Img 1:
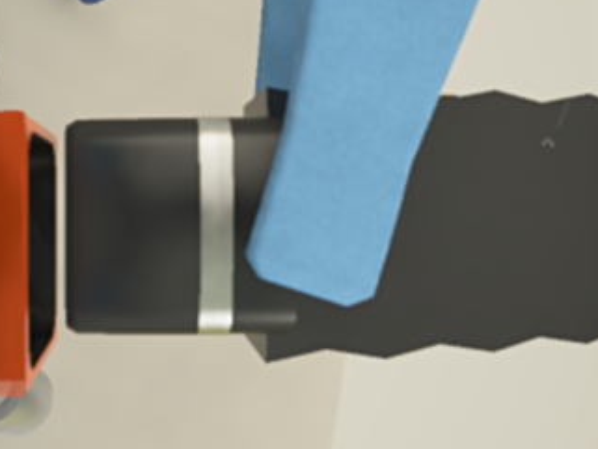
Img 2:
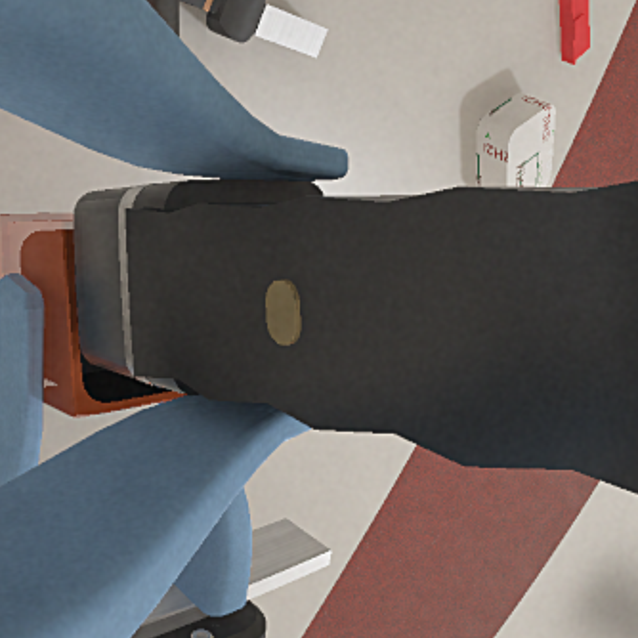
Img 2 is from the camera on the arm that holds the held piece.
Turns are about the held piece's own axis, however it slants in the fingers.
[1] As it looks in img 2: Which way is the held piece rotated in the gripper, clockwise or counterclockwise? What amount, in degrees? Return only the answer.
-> 2° counterclockwise

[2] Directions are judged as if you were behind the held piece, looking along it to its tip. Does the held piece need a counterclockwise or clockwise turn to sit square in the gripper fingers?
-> clockwise

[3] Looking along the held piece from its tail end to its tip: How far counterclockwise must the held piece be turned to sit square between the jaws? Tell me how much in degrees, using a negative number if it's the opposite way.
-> -2

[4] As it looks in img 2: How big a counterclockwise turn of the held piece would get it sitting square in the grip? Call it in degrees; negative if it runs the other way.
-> -2
